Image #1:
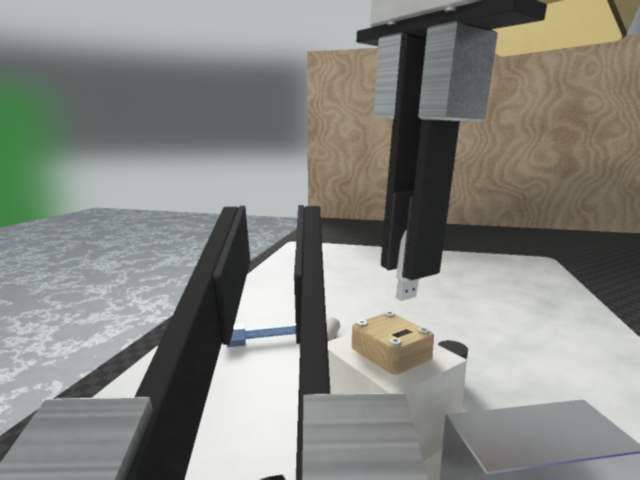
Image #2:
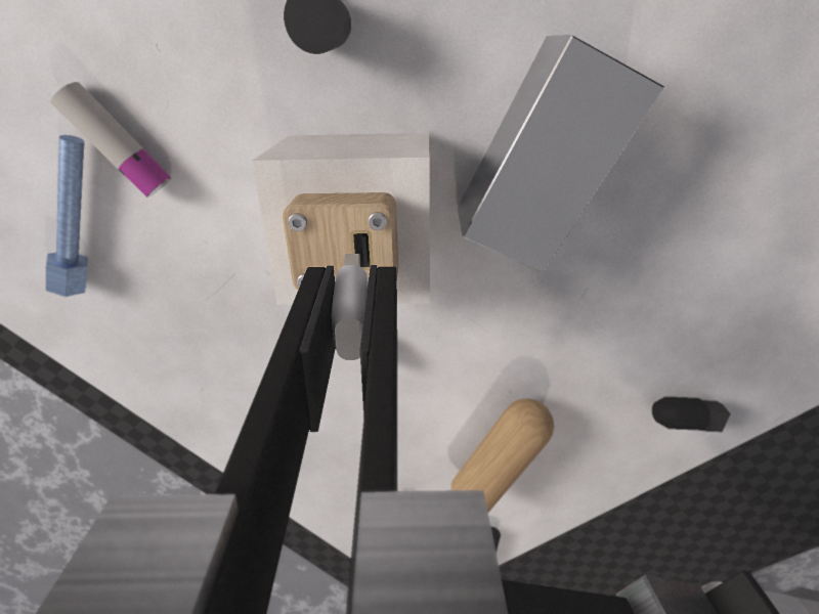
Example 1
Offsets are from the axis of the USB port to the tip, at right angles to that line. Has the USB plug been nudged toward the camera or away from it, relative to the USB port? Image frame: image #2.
Toward it

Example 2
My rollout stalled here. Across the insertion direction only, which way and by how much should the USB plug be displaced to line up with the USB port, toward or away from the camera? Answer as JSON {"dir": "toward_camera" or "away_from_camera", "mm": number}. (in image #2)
{"dir": "away_from_camera", "mm": 1.5}

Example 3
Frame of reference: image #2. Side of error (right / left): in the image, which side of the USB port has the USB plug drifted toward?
Left

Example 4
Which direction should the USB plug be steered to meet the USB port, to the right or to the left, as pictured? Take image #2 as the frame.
It should be steered to the right.

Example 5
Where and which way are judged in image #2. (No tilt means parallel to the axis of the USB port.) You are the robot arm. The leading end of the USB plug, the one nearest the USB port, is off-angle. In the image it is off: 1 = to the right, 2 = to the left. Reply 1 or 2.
2

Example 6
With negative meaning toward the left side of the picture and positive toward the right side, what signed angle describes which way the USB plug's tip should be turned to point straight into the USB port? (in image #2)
+6.4°
